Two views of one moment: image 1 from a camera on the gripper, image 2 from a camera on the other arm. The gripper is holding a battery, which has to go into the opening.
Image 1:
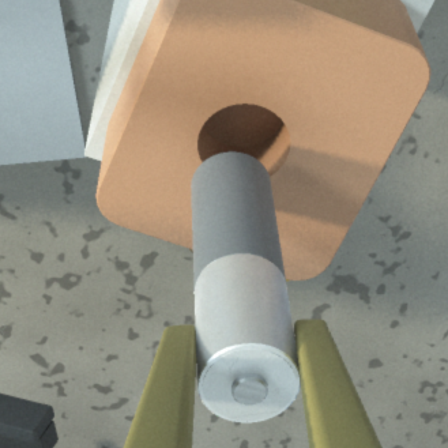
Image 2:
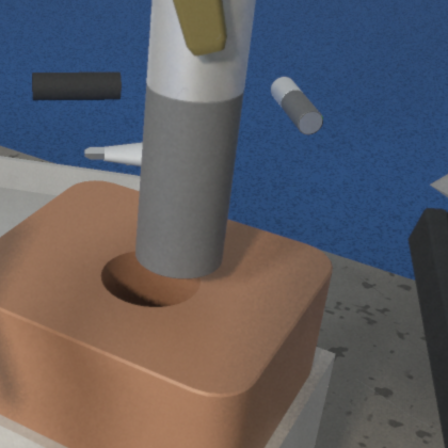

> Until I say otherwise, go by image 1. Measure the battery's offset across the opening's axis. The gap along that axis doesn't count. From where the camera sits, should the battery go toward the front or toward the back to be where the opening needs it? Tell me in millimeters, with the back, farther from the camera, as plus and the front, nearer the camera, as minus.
-4.4 mm

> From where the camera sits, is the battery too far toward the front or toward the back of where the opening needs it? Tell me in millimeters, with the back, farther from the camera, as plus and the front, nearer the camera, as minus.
+4.4 mm
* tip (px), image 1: (230, 184)
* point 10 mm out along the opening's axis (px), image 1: (245, 174)
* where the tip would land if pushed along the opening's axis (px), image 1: (230, 165)
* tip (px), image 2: (178, 257)

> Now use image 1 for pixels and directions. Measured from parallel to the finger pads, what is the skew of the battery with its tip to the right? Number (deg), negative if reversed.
-2
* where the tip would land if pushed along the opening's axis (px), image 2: (175, 288)
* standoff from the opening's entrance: 6.4 mm

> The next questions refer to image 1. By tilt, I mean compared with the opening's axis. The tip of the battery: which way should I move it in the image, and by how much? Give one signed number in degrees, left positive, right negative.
-2°

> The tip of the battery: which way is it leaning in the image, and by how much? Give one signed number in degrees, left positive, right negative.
2°
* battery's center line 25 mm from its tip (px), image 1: (238, 272)
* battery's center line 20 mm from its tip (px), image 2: (189, 145)
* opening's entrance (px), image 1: (243, 144)
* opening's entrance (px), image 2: (150, 277)
